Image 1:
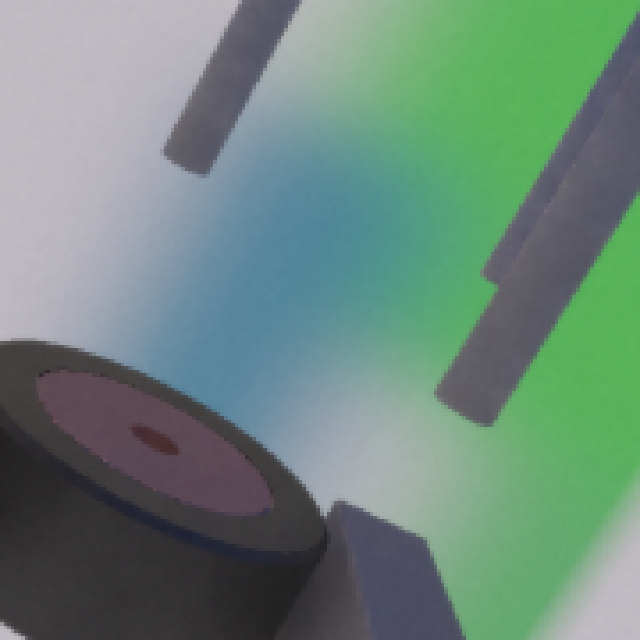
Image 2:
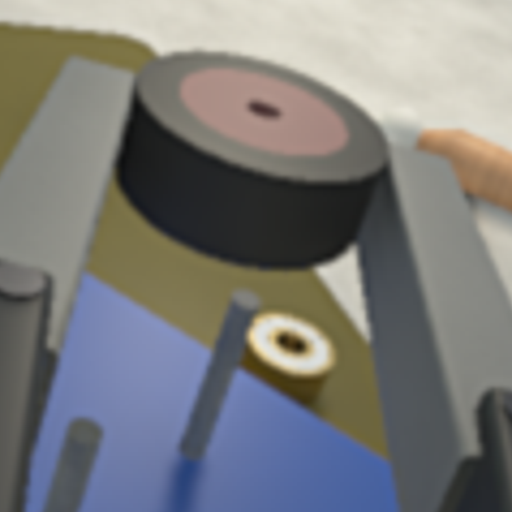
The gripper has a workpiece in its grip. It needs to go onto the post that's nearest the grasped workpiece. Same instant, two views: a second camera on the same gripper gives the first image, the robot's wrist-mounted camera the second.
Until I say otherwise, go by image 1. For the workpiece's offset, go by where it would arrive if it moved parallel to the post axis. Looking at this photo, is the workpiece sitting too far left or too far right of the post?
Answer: It's sitting too far right.
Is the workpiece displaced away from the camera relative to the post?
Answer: No
